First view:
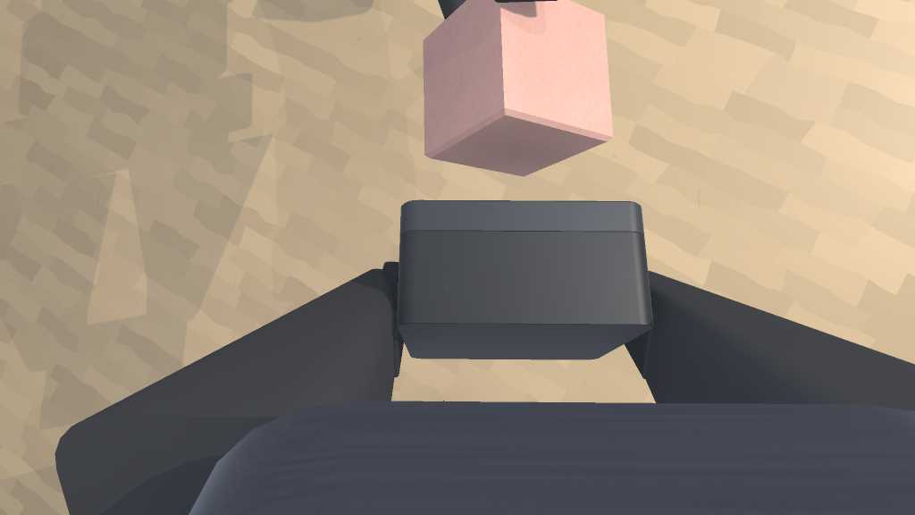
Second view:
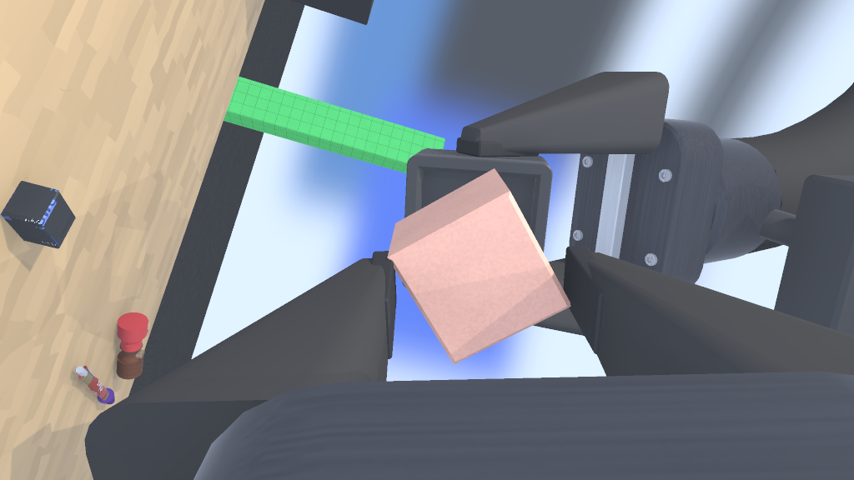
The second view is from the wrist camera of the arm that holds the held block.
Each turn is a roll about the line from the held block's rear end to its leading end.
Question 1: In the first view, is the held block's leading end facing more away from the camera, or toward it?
Toward
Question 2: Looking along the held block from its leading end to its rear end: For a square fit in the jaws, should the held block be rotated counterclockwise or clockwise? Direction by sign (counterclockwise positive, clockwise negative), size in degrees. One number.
28
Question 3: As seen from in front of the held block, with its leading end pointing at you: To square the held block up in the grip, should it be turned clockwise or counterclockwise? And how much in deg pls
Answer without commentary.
Counterclockwise, 28°
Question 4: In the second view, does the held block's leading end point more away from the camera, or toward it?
Away
